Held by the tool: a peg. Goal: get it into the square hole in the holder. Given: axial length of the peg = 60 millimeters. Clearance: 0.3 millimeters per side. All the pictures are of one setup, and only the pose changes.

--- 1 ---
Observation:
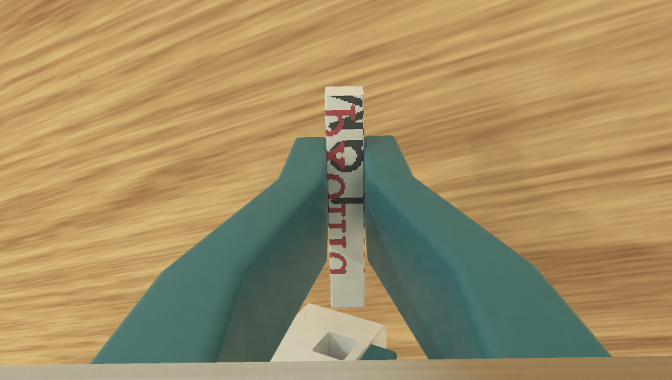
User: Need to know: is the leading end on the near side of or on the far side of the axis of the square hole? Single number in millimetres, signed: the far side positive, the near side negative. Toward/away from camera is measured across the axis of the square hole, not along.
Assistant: 6.2
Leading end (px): [347, 297]
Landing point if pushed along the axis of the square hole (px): [348, 332]
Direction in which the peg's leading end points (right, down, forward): [0.02, 0.92, 0.39]

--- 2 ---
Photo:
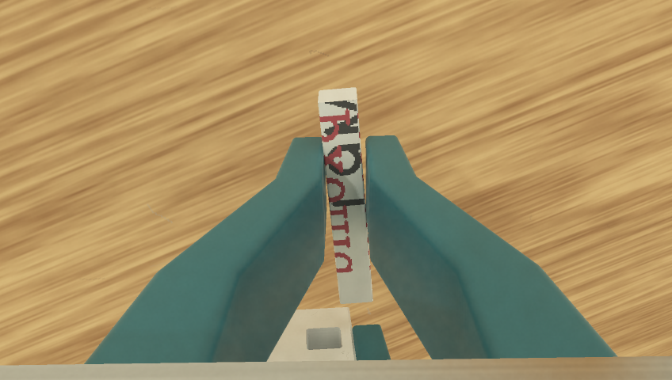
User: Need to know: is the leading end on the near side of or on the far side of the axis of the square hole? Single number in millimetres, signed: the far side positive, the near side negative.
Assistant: 5.1
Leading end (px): [356, 292]
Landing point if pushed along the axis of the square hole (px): [356, 326]
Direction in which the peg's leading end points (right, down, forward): [0.09, 0.88, 0.46]

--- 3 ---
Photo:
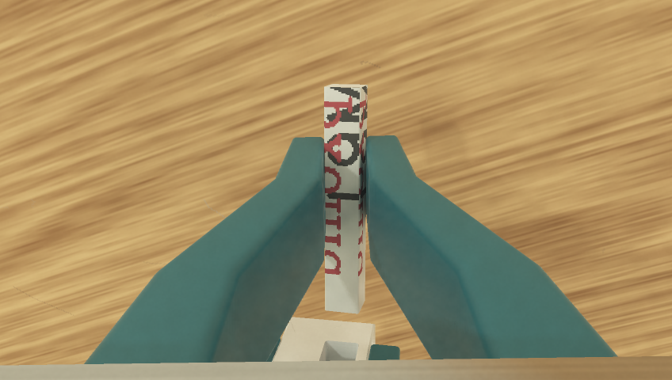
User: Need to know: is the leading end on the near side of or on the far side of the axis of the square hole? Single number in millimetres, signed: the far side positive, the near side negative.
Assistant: -0.5
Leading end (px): [345, 304]
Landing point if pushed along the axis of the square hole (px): [346, 353]
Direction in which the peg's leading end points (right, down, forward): [0.00, 0.97, 0.25]

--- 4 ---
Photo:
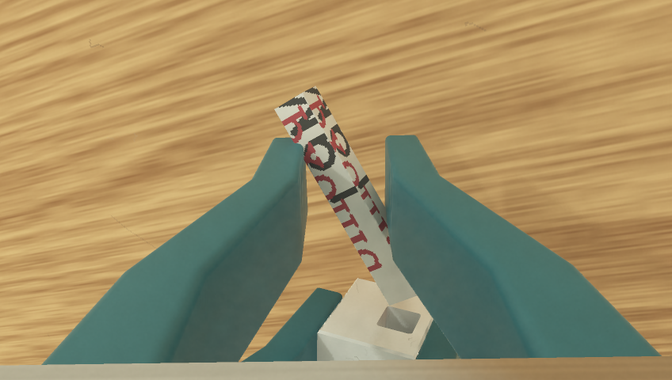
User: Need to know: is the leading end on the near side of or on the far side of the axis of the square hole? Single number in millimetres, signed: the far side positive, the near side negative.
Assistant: 0.3
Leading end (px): [407, 291]
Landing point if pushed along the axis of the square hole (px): [405, 319]
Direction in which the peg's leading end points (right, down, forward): [0.50, 0.86, 0.14]

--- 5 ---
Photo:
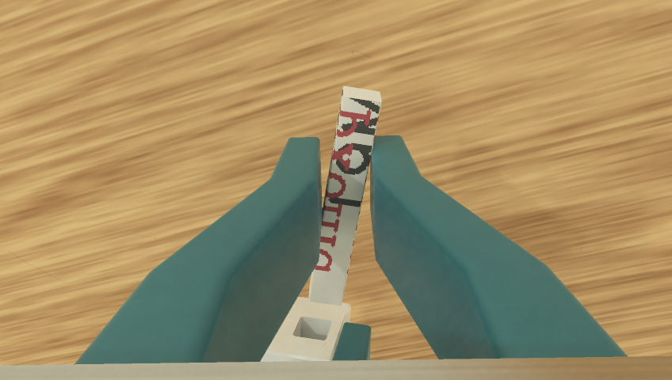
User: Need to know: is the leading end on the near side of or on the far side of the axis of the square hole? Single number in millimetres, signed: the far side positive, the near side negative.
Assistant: -2.6
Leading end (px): [325, 294]
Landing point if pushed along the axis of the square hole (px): [324, 333]
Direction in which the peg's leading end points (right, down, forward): [-0.16, 0.89, 0.42]

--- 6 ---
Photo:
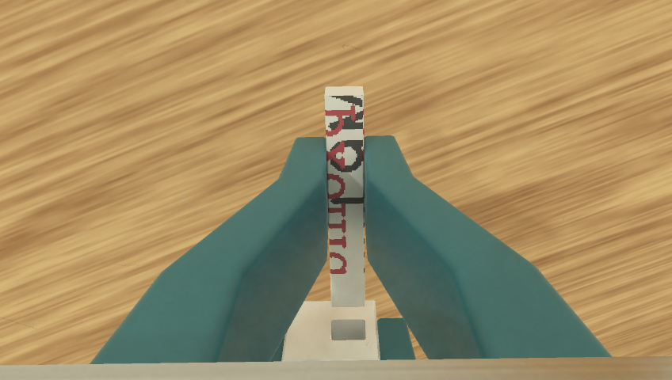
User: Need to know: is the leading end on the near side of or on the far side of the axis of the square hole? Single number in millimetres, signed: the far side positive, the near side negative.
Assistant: 0.0
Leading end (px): [347, 297]
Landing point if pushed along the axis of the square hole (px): [348, 329]
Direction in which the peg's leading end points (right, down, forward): [0.02, 0.92, 0.39]

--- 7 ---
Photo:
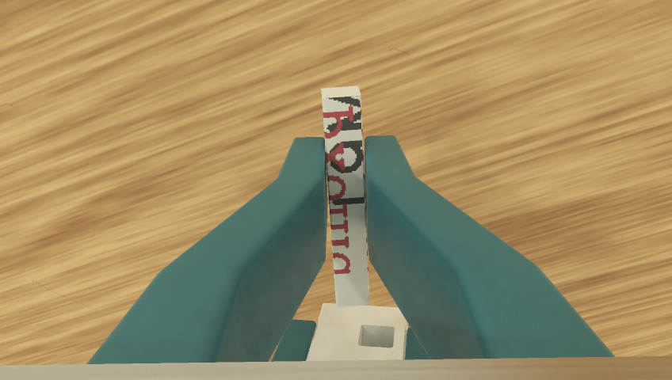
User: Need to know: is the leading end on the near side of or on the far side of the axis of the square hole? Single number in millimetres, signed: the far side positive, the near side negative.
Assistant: 2.1
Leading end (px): [352, 296]
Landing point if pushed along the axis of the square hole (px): [352, 331]
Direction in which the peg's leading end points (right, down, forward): [0.06, 0.91, 0.41]

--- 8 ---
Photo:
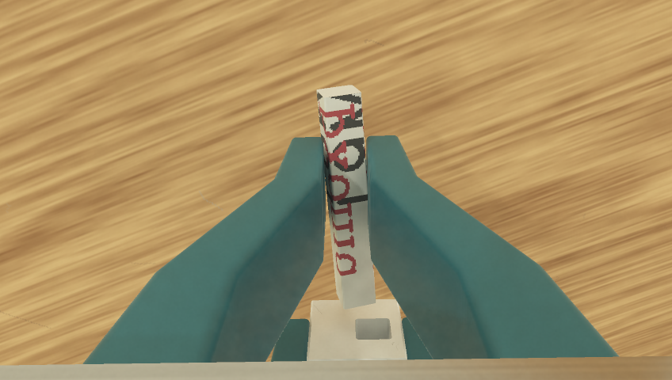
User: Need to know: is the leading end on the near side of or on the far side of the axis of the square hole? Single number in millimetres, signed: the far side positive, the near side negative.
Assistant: 2.1
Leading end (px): [355, 297]
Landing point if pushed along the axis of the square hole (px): [356, 324]
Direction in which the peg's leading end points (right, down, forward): [0.09, 0.92, 0.38]
